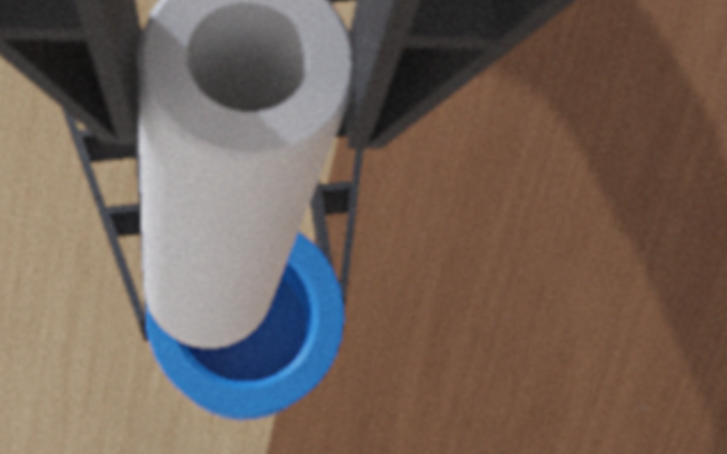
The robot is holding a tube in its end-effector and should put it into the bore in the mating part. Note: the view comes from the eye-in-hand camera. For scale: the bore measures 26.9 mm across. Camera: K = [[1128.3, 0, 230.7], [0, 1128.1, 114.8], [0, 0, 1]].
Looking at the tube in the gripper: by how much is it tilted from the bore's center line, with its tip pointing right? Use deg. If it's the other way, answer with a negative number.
-4

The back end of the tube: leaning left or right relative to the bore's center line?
right

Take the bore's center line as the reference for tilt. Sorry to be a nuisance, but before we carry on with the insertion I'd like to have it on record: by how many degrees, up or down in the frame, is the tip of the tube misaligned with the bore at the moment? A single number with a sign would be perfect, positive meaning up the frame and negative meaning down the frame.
-7°

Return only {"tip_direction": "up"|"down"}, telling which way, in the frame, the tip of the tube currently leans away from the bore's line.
{"tip_direction": "down"}

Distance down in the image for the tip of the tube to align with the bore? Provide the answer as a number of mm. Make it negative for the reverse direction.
2

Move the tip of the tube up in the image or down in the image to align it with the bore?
down

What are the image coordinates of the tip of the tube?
(208, 283)

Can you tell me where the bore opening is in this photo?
(245, 312)

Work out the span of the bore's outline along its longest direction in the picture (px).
136 px

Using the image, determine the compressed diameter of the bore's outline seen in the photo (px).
134 px

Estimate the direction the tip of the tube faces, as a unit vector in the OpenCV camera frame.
[-0.06, 0.40, 0.92]

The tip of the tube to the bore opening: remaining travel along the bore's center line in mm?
Hard to tell when looking along the axis: roughly 14 to 38 mm. A side view would settle it.

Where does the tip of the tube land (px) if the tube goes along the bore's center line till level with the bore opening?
(212, 303)

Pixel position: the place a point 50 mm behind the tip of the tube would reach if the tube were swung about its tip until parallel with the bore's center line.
(199, 232)
